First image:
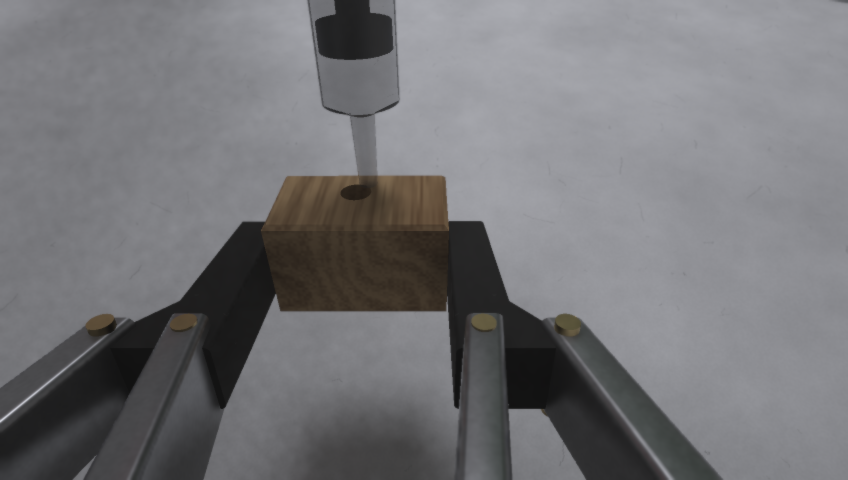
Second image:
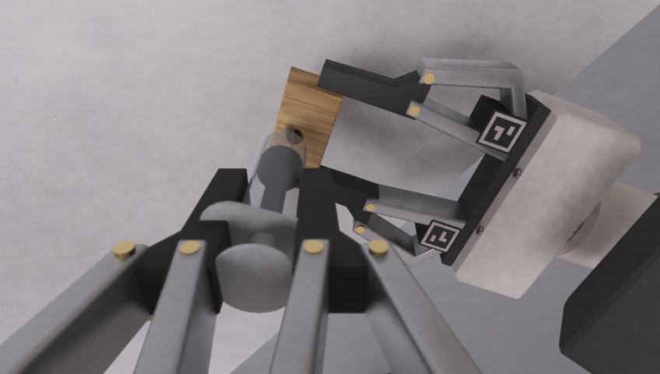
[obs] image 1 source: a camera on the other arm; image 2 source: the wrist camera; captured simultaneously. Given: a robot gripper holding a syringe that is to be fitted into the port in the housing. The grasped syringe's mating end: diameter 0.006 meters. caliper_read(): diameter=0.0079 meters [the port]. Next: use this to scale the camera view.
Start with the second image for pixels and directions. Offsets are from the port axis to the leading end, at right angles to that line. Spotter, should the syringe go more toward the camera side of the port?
No
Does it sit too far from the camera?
No.
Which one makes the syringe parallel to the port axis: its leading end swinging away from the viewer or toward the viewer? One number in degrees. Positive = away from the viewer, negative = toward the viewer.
1
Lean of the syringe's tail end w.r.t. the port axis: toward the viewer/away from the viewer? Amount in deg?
away, 1°
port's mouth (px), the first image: (355, 192)
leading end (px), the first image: (368, 183)
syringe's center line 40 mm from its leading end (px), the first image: (353, 19)
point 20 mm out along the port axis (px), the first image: (348, 118)
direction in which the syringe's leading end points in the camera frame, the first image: [0.02, 0.81, 0.58]
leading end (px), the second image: (289, 129)
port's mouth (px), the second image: (294, 136)
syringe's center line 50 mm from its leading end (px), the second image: (276, 187)
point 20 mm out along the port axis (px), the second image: (291, 156)
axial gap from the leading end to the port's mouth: 0.7 mm
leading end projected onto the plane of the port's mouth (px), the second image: (289, 128)
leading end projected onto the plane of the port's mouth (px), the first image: (368, 185)
